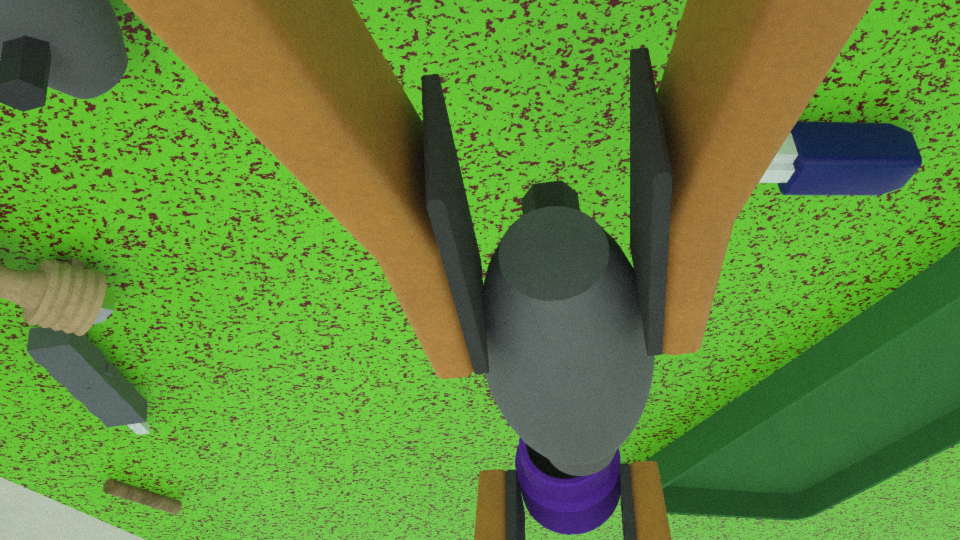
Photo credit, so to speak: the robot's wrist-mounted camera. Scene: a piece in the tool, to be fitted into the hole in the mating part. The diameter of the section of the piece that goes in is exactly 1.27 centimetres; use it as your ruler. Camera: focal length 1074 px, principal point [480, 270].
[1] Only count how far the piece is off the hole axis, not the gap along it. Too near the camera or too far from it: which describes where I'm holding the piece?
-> Too near the camera.
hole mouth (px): [564, 441]
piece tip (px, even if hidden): [580, 441]
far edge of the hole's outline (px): [560, 405]
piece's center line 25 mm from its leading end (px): [571, 380]
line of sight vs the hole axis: 22°
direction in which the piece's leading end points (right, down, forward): [0.13, 0.50, 0.85]
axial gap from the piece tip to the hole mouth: 4.0 mm
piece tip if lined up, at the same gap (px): [563, 432]
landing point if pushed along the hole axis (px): [581, 450]
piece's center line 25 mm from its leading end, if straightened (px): [574, 379]
